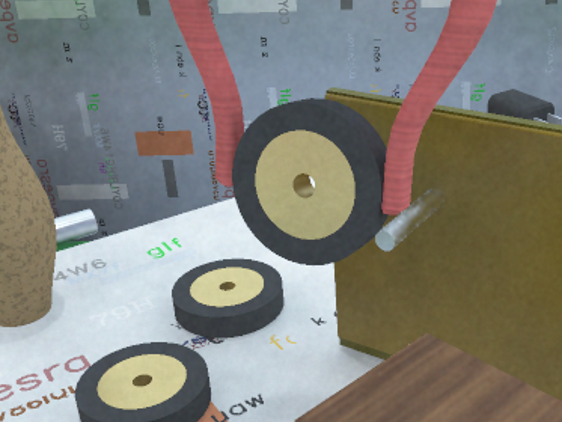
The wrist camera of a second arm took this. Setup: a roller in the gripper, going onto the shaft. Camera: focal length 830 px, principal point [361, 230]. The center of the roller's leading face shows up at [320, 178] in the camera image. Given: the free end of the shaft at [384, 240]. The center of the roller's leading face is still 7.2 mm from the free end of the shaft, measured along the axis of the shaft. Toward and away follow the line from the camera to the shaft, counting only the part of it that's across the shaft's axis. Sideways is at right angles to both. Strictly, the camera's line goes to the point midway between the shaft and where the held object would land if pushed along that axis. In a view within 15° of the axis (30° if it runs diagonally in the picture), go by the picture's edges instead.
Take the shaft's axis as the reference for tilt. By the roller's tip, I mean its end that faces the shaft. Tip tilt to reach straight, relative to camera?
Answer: 14° toward the camera.

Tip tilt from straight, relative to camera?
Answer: 14° away from the camera.

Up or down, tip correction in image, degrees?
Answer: Up 3°

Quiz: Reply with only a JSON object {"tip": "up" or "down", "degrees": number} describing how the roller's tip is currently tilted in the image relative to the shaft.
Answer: {"tip": "down", "degrees": 3}

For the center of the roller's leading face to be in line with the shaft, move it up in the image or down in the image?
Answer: down

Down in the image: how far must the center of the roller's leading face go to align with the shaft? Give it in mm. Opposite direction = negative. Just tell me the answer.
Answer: 28.9

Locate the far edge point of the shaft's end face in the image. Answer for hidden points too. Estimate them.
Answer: [377, 245]

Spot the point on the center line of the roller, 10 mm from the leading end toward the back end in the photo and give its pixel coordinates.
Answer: [306, 184]

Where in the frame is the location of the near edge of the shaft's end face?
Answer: [391, 236]

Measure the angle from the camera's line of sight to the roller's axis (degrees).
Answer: 28 degrees

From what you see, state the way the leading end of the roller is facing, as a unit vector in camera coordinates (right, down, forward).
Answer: [0.38, -0.25, 0.89]

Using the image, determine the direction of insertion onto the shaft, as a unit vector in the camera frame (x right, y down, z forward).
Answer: [0.52, -0.42, 0.75]

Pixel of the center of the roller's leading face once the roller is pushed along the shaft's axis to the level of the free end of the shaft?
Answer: [332, 170]
